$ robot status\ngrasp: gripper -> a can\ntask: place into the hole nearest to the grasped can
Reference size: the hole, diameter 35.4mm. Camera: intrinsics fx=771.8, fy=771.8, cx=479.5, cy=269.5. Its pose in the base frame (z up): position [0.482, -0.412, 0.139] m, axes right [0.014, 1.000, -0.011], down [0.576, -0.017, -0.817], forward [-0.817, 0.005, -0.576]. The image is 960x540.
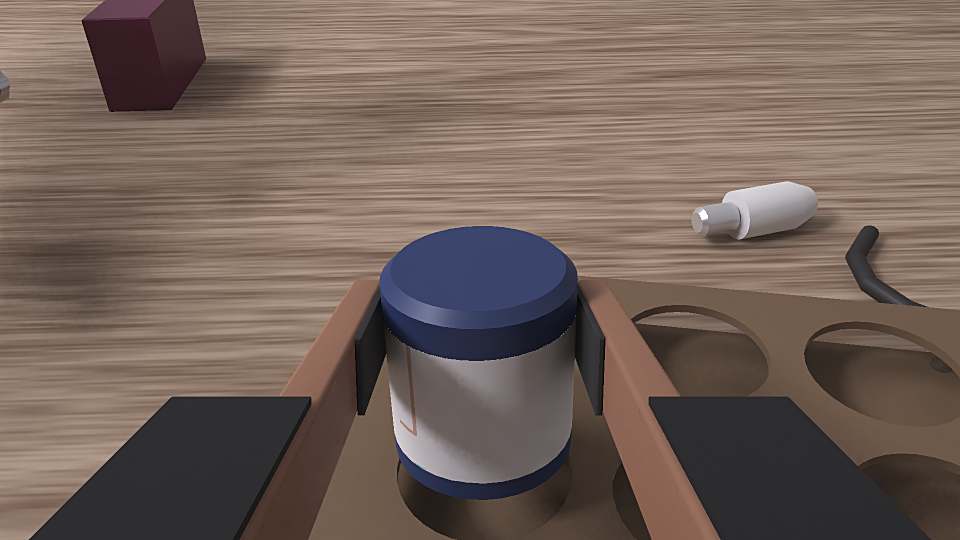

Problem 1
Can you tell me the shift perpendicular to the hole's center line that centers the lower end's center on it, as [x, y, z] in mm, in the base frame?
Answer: [-0.2, 0.1, 0.0]

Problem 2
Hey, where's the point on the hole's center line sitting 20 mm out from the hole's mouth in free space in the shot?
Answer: [483, 396]

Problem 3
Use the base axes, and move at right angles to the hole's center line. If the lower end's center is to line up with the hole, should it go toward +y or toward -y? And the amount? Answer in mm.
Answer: +y, 0.1 mm

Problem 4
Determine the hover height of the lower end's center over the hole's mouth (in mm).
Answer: 7.6 mm

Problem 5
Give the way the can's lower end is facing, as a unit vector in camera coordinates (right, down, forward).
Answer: [0.03, 0.87, 0.49]

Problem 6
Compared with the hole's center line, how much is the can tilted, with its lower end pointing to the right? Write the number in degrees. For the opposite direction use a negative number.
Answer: 1

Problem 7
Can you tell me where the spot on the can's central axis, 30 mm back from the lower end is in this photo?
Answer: [479, 313]

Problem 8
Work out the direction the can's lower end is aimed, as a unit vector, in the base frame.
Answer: [0.11, 0.01, -0.99]

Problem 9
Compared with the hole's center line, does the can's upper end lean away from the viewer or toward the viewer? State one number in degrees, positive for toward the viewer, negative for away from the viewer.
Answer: -6

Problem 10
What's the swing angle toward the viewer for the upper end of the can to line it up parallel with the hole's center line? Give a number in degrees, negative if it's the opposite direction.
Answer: 6

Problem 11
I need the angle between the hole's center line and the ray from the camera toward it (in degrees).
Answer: 40°

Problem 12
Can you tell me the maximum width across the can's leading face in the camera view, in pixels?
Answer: 153 px

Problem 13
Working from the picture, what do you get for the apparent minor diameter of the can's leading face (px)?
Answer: 104 px

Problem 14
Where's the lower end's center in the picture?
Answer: [483, 442]

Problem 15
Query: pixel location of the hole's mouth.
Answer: [484, 467]

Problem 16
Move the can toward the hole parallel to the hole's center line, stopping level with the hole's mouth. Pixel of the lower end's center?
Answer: [483, 468]

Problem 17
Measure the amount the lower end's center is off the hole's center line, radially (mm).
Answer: 0.3 mm

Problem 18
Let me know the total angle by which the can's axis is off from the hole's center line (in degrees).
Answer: 6°
